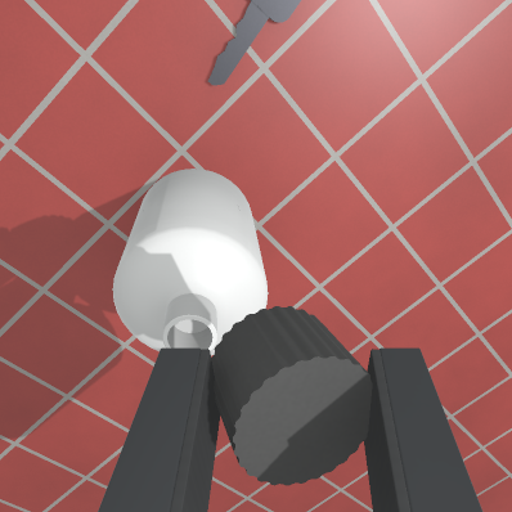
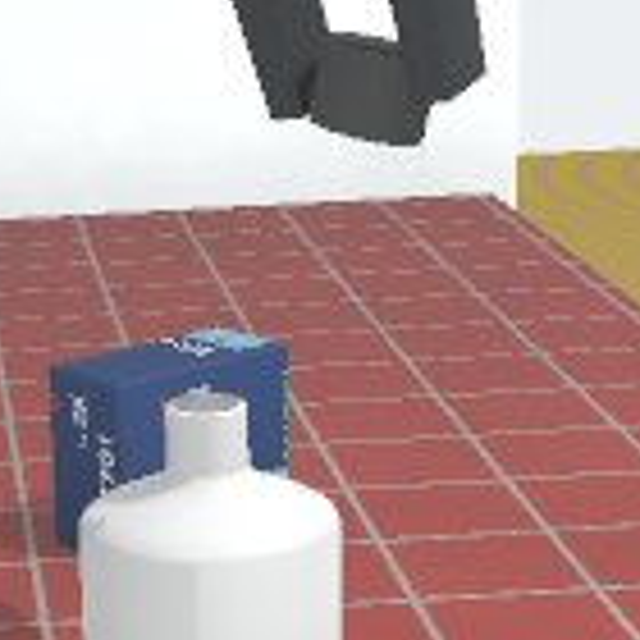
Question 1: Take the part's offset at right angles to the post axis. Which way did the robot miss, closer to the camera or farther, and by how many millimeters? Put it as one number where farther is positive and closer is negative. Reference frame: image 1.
-29.0 mm

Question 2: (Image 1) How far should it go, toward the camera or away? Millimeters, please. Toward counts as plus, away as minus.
-29.0 mm

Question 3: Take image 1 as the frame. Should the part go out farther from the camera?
Yes

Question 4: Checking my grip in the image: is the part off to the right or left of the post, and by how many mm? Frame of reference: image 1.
Right, 17.4 mm

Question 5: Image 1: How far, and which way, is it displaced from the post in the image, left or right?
17.4 mm right

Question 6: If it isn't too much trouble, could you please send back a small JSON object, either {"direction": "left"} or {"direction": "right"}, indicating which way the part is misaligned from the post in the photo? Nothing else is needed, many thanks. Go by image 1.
{"direction": "right"}

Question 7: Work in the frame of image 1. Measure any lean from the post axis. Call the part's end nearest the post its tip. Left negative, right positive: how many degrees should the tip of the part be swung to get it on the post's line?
12°

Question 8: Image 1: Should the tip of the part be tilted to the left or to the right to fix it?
The tip should be tilted to the right.

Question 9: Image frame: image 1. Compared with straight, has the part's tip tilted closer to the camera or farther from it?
Farther from the camera.
